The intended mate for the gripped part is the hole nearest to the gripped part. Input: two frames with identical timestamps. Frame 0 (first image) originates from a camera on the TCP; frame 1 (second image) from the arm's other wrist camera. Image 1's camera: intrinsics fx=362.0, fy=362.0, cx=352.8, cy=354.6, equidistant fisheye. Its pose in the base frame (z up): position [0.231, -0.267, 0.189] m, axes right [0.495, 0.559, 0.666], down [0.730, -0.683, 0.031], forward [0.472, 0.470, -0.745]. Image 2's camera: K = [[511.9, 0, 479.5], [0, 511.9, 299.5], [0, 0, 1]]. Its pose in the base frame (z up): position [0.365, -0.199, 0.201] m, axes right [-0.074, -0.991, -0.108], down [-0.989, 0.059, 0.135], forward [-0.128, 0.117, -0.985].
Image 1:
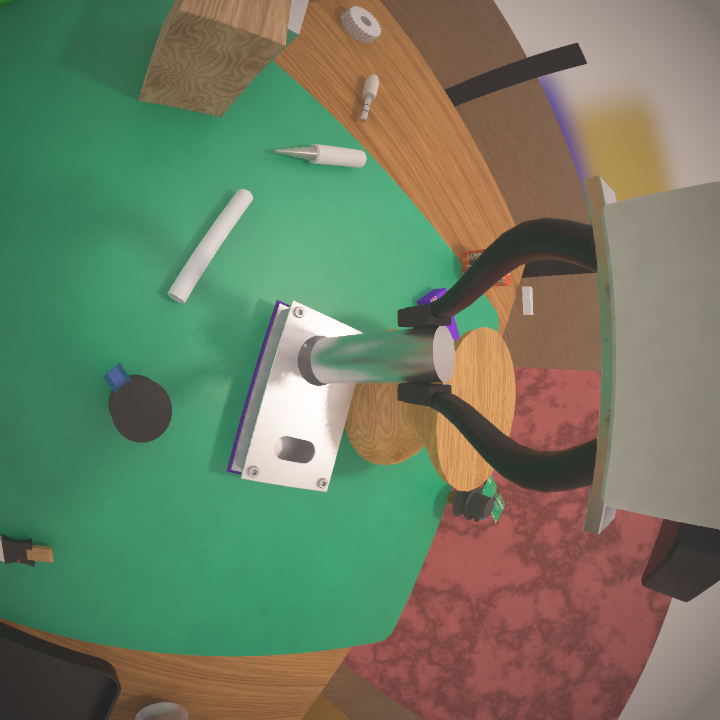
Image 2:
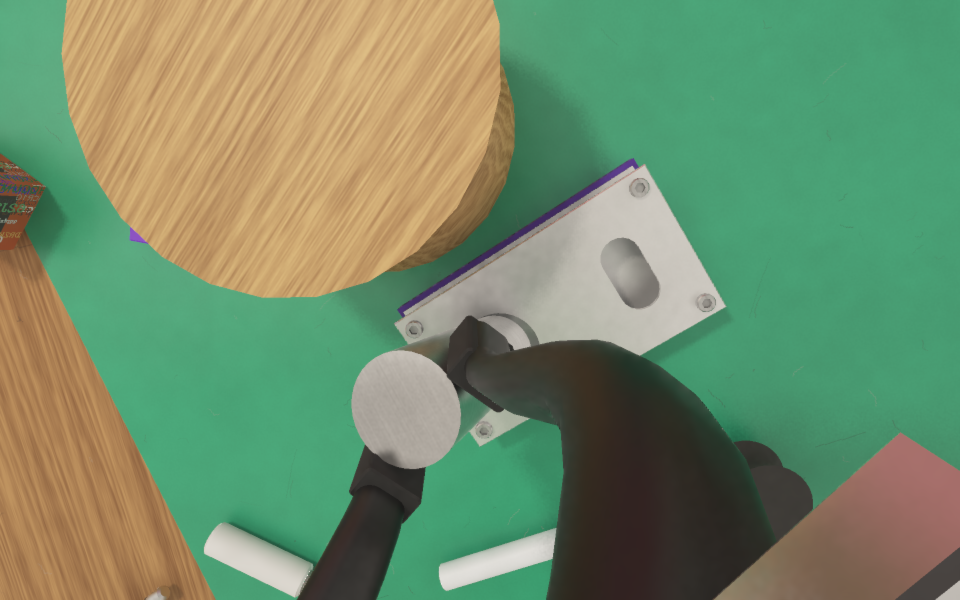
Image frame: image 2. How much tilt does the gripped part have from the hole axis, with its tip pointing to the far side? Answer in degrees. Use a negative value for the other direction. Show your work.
Tip at (495, 352)
50 mm back along its center line: (441, 386)
If it were straight, that would be at (489, 415)
The difference has a component of 21.4 px to the near side
At about 3.63 px/mm, that's 21.4 / 3.63 = 5.9 mm
Its back end leans asin(5.9 / 50) = 7° that way, so its tip points to the far side
Final answer: 7

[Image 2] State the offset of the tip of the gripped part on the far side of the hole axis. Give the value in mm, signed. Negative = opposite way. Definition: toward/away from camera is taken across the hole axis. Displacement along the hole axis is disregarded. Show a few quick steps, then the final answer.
Image 2: tip at (495, 352), hole at (499, 352)
Image 1: tip at (326, 360), hole at (320, 360)
Let g be the gap along the axis, d the offset away from image 2's camera, and s the offset to the right in image 2
s ≈ -1.7 mm
In image 2 it looks 0.1 mm out along the axis: 0.32 g + 0.95 d + 0.01 s = 0.1
In image 1 it looks 3.7 mm out along the axis: 0.52 g - 0.51 d - 0.69 s = 3.7
Solving: g = 3.7 mm, d = -1.1 mm
Final answer: -1.1

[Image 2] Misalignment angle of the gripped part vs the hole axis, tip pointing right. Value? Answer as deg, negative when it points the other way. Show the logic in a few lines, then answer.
Tip at (495, 352)
50 mm back along its center line: (441, 386)
If it were straight, that would be at (489, 415)
The difference has a component of 50.5 px left
At about 3.9 px/mm, that's 50.5 / 3.9 = 12.9 mm
Its back end leans asin(12.9 / 50) = 15° that way, so its tip points right
Final answer: 15
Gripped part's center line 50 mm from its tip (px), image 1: (403, 356)
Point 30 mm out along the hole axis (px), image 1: (350, 361)
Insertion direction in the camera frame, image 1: [-0.59, 0.00, 0.80]
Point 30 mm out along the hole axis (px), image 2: (498, 384)
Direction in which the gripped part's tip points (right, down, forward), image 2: [0.30, -0.08, 0.95]
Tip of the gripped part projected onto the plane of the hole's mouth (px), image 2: (495, 349)
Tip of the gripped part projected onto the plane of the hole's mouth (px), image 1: (323, 360)

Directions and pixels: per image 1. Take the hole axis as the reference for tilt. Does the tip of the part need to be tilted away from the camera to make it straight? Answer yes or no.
yes

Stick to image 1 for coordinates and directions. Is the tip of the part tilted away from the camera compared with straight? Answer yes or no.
no
